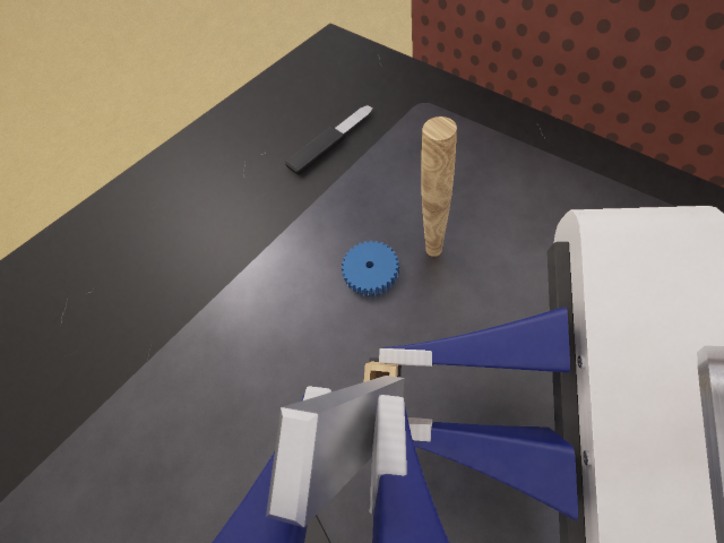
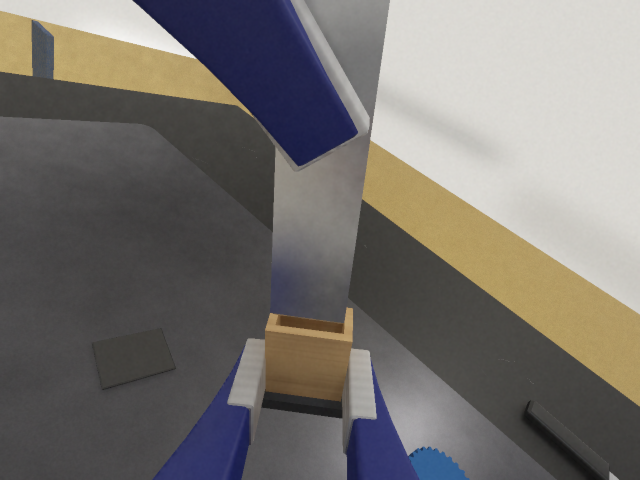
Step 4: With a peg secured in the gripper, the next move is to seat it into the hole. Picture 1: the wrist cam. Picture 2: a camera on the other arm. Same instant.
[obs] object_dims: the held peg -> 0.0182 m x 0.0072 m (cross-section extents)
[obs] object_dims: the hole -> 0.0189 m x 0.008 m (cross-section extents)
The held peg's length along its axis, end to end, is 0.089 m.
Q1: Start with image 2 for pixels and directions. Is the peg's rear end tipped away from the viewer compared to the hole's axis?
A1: Yes
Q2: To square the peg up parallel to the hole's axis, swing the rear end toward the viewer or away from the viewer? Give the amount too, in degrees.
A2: 9° toward
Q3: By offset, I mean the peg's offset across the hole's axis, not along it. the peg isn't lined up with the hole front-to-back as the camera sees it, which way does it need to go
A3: back, away from the camera
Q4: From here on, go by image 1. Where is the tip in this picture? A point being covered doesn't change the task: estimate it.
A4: (393, 400)
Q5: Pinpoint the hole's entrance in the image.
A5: (378, 394)
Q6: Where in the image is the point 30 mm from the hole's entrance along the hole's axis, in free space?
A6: (370, 405)
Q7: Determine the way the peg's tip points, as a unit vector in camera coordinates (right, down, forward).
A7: [0.28, 0.18, 0.94]
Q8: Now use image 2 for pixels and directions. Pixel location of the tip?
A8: (308, 313)
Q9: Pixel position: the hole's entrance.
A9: (311, 318)
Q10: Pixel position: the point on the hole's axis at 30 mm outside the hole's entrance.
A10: (320, 228)
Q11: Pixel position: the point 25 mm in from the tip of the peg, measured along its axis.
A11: (316, 221)
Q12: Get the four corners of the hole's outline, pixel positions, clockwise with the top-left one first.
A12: (280, 304), (344, 313), (344, 333), (275, 325)
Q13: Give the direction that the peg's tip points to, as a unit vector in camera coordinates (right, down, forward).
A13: [-0.09, 0.91, 0.41]
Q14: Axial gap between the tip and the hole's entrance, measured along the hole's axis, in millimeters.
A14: 8.8 mm
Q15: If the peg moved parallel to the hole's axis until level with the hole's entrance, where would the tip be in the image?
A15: (306, 337)
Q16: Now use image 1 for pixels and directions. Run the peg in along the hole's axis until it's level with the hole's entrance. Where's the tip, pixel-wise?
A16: (394, 397)
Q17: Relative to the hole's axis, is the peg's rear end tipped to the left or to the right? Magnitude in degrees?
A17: 9° left
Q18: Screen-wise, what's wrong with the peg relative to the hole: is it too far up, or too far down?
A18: It's too far down on the screen.
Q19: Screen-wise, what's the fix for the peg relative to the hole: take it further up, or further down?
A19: Take it further up on the screen.
